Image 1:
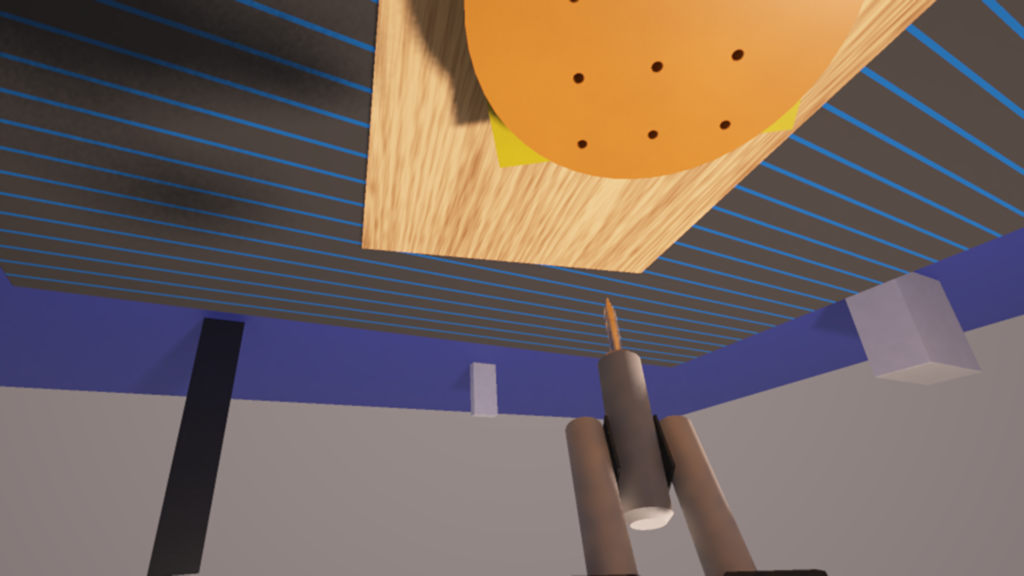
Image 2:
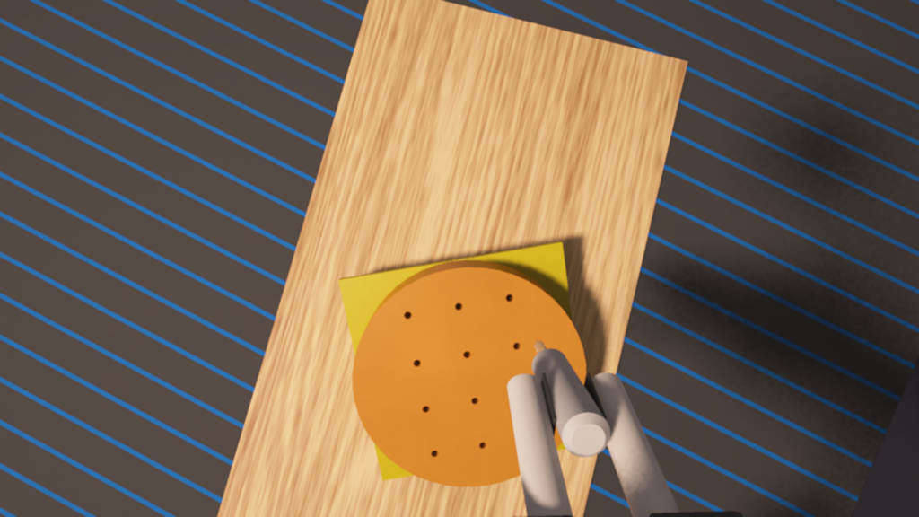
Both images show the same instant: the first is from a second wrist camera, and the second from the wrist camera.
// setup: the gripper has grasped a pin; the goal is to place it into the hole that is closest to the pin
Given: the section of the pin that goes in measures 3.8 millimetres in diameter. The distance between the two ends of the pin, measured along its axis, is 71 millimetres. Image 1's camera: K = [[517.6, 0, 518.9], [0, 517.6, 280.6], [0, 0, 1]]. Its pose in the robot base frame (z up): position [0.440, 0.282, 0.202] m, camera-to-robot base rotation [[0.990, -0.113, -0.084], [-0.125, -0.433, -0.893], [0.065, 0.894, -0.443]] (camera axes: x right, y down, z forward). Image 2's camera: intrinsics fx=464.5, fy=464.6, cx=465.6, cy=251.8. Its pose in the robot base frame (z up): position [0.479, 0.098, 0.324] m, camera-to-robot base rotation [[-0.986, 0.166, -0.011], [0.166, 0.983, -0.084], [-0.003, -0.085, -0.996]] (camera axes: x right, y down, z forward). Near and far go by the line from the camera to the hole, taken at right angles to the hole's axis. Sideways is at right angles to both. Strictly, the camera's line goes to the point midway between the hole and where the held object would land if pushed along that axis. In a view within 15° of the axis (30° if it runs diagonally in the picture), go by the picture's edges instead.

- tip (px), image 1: (607, 299)
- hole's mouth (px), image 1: (581, 144)
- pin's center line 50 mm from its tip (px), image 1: (633, 442)
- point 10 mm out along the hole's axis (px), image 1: (584, 158)
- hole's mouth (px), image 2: (509, 298)
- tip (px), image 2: (536, 340)
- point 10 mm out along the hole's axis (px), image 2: (512, 303)
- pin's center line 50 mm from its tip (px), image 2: (568, 400)
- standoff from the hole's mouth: 81.5 mm
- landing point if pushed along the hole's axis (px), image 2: (509, 289)
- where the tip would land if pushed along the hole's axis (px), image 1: (580, 154)

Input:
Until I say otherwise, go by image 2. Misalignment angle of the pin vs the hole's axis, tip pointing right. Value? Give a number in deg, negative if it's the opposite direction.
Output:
0

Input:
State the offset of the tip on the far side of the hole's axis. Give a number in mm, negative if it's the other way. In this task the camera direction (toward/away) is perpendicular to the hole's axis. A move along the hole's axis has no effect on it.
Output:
-4.7

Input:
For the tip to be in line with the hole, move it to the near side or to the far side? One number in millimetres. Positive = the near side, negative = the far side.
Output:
-4.7

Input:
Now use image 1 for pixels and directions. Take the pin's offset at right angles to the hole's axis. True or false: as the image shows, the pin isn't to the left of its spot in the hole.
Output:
False

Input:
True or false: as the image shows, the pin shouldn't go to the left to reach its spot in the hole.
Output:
True
